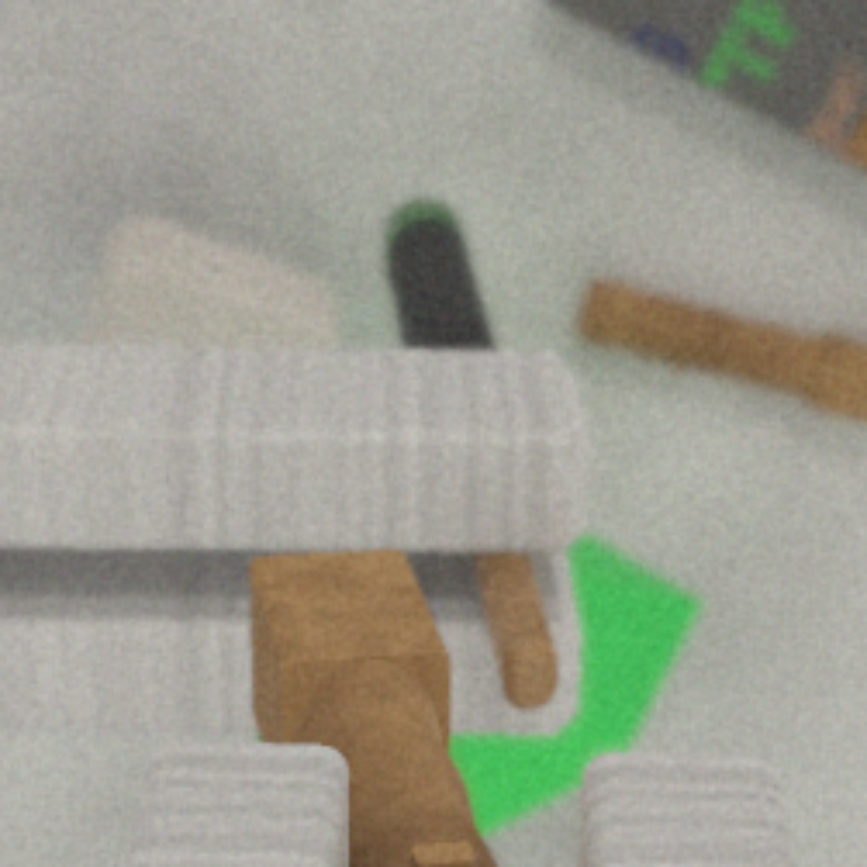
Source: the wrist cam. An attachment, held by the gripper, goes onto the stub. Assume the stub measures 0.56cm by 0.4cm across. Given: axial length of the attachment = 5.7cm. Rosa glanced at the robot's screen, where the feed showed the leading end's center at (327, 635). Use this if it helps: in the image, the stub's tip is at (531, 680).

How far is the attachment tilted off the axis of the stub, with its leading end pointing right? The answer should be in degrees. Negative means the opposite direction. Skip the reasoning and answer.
-6.1
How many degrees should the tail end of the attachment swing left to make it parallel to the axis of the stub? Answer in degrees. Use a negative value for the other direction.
+6.1
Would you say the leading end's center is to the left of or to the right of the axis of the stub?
left
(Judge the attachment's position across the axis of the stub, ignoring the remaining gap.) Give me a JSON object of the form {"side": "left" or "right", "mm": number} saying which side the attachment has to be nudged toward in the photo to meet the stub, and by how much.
{"side": "right", "mm": 12.8}
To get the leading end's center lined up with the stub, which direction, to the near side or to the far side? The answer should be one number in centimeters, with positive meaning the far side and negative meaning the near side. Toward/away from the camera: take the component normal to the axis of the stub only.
+1.30
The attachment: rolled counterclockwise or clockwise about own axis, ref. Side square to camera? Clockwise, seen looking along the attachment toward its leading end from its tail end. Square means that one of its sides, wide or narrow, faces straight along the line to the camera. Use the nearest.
clockwise
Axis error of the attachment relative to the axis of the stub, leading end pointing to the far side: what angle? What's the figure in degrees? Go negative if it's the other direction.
-1.4
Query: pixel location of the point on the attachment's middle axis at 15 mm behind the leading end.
(366, 744)
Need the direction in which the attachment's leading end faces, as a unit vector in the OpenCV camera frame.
[-0.20, -0.53, 0.82]
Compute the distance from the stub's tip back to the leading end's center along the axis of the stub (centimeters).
1.49
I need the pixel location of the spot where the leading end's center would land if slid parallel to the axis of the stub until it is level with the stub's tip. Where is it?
(319, 542)
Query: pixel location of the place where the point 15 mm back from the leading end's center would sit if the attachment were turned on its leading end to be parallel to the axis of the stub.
(338, 744)
